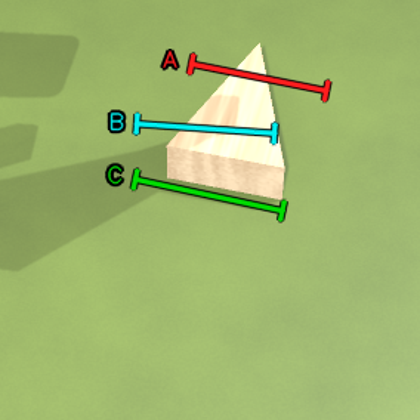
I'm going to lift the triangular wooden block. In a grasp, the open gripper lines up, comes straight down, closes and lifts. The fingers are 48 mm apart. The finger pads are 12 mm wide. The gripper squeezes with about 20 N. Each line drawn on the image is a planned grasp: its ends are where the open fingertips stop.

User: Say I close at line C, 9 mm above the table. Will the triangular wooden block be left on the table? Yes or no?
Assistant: Yes
